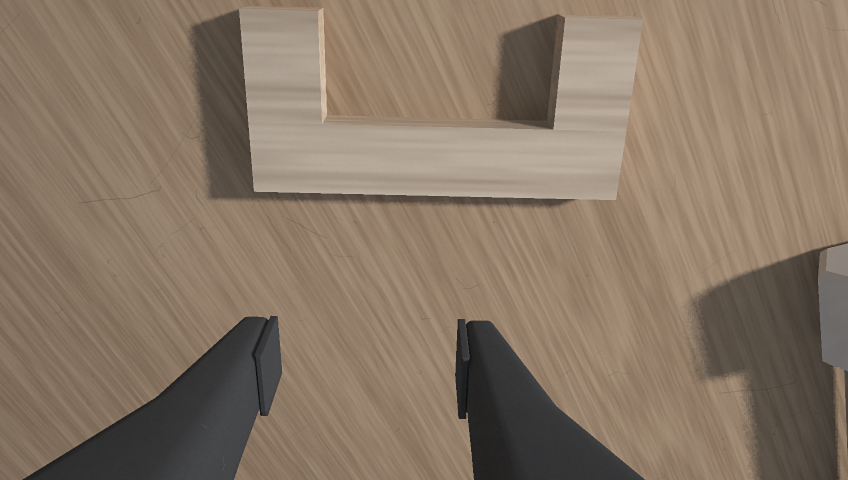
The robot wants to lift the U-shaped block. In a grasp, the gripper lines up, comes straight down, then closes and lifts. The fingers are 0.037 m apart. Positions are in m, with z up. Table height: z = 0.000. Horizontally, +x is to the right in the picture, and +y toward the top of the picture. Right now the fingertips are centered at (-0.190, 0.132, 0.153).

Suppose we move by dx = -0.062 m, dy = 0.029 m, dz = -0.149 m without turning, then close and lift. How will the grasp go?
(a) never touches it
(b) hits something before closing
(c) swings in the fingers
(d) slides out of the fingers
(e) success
b
